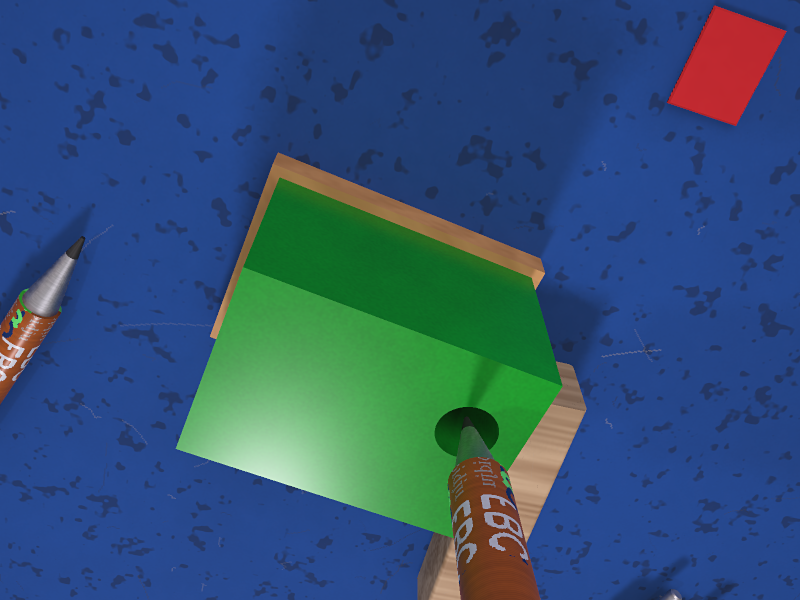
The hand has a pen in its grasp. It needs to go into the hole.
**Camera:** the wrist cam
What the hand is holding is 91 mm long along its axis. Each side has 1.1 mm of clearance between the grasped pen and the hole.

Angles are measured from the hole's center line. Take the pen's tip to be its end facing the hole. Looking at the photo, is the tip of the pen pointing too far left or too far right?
It's pointing too far left.
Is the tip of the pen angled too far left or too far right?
Too far left
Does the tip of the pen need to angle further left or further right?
Further right
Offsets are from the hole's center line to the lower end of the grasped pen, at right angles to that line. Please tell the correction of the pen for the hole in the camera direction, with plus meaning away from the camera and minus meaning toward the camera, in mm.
+4 mm
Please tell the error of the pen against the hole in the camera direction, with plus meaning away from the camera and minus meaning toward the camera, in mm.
-4 mm
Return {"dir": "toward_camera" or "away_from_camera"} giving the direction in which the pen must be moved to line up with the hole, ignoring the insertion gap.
{"dir": "away_from_camera"}
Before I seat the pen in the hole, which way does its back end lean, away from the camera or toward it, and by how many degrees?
Toward the camera, by 10 degrees.
